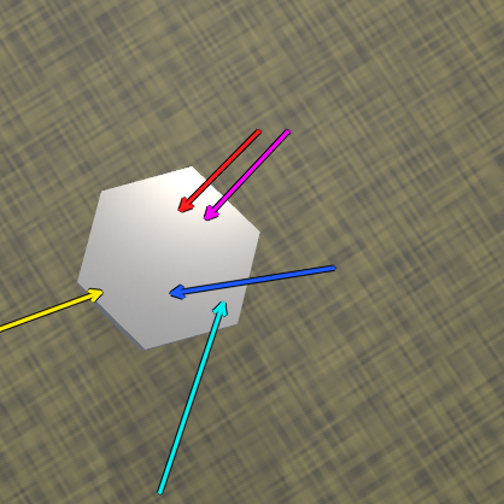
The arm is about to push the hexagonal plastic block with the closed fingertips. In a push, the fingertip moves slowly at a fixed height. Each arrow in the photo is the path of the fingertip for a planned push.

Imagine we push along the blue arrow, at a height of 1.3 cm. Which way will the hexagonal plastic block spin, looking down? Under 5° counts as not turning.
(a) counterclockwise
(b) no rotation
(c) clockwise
c
